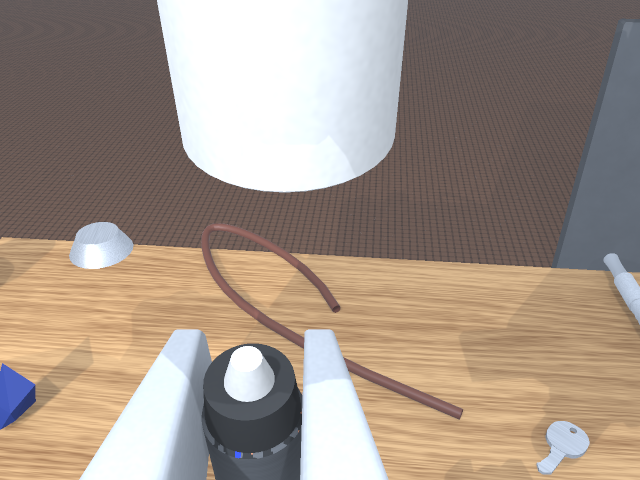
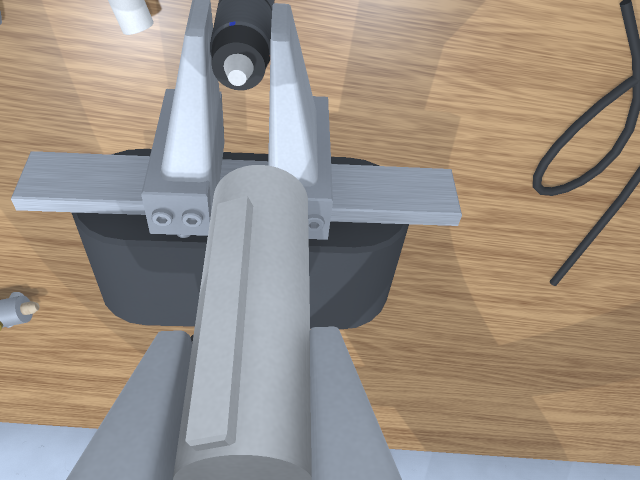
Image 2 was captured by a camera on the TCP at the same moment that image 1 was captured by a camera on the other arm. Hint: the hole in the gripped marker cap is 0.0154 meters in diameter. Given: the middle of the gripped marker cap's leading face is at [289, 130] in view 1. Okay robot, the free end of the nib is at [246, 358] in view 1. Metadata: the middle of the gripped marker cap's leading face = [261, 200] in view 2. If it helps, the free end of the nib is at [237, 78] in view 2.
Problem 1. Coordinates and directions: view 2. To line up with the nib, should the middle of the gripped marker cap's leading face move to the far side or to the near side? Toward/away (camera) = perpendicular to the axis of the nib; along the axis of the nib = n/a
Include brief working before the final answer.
View 2: leading end at [261, 200], nib at [237, 78]
View 1: leading end at [289, 130], nib at [246, 358]
Let g be the gap along the axis, d the offset away from view 2's camera, and s the offset to the right in view 2
s ≈ 7.5 mm
In view 2 it looks 22.2 mm out along the axis: 0.52 g + 0.85 d - 0.04 s = 22.2
In view 1 it looks 18.7 mm out along the axis: 0.61 g - 0.76 d - 0.23 s = 18.7
Solving: g = 37.7 mm, d = 3.4 mm
Final answer: near side

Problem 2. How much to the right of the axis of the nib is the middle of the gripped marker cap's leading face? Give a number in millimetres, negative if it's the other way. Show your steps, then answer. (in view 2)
Leading end at [261, 200], nib at [237, 78]
Gap along the axis ≈ 37.7 mm
Pushed straight on, it lands at [267, 93]
Its miss has a component of 32.0 px right
Scale that way ≈ 4.26 px/mm
Offset = 32.0 / 4.26 = 7.5 mm
Final answer: 7.5

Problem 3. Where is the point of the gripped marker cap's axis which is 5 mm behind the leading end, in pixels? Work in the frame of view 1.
[286, 77]

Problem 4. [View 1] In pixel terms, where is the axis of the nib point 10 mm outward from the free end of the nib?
[239, 309]

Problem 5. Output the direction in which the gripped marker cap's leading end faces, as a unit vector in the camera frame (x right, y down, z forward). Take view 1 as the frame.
[0.00, 0.74, 0.67]

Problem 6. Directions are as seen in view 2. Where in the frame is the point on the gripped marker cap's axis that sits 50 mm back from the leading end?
[245, 446]

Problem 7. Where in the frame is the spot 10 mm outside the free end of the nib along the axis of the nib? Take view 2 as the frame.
[234, 102]

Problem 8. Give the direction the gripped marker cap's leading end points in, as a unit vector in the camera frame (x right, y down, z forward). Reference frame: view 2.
[-0.03, -0.72, 0.69]

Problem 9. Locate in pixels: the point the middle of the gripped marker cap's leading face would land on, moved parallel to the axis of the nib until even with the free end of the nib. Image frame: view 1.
[299, 382]
